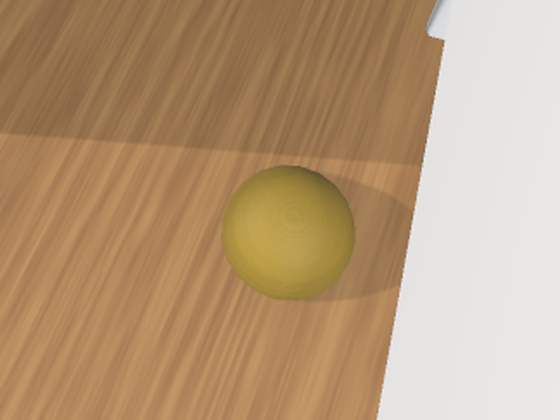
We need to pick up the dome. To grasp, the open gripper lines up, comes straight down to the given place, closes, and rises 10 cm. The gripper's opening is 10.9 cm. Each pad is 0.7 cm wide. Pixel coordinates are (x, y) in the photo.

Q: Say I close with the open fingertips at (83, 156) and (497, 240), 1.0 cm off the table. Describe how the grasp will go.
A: It slips out of the fingers as they lift.
